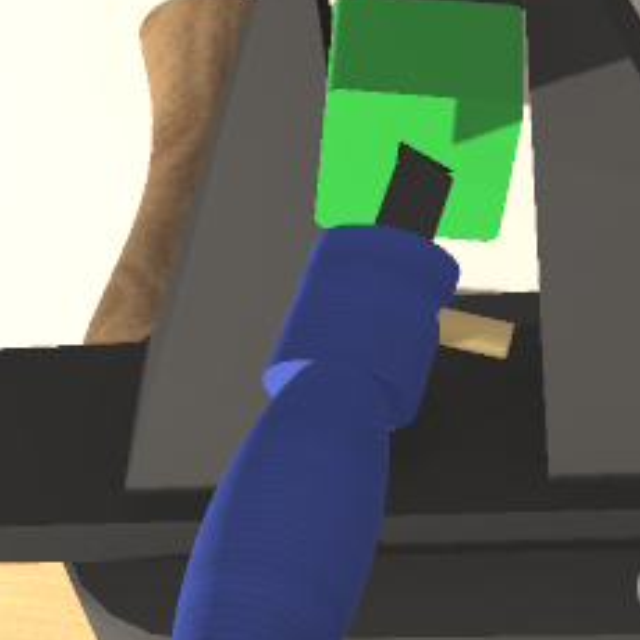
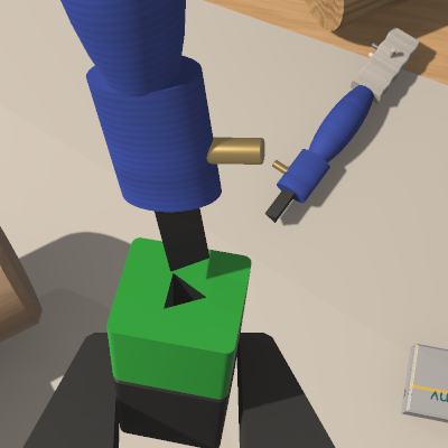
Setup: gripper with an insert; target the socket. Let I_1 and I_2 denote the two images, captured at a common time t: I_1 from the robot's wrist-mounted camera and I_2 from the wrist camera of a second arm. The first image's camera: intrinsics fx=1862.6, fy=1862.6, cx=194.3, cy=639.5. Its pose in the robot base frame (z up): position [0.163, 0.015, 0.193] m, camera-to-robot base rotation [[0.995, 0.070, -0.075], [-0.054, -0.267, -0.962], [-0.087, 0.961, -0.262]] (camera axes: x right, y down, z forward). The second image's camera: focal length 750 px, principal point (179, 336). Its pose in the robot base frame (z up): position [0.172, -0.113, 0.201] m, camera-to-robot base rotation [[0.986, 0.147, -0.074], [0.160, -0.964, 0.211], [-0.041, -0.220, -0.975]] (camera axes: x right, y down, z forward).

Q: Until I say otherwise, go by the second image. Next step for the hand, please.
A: Swing the insert's back end 10 degrees right and 5 degrees closer to the camera, pivoting on its tip. Shift the insert 2.3 mm closer to the camera. Then push it straight in.
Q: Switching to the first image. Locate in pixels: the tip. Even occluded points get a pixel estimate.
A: (418, 170)
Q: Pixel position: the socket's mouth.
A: (415, 168)
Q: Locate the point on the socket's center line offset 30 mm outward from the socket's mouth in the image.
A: (397, 533)
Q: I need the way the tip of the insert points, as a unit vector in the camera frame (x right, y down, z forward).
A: [0.29, -0.76, 0.58]
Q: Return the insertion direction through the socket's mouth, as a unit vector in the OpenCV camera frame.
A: [0.10, -0.82, 0.56]
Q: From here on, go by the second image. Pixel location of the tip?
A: (186, 257)
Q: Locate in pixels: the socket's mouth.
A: (181, 292)
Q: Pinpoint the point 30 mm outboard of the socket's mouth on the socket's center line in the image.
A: (188, 26)
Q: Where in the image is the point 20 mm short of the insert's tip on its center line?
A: (144, 80)
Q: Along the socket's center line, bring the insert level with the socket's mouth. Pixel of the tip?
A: (186, 274)
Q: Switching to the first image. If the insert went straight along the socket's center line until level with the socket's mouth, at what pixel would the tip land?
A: (419, 140)
